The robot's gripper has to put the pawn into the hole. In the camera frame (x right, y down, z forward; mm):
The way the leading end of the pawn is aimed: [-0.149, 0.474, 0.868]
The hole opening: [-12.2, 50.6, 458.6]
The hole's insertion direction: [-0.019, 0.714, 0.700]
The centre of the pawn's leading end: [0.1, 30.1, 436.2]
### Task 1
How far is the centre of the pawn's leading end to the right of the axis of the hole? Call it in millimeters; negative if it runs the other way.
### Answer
11.7

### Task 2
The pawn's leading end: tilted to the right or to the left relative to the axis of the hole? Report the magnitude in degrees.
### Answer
8 degrees left

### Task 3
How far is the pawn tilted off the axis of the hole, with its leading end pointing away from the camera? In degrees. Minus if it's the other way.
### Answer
17
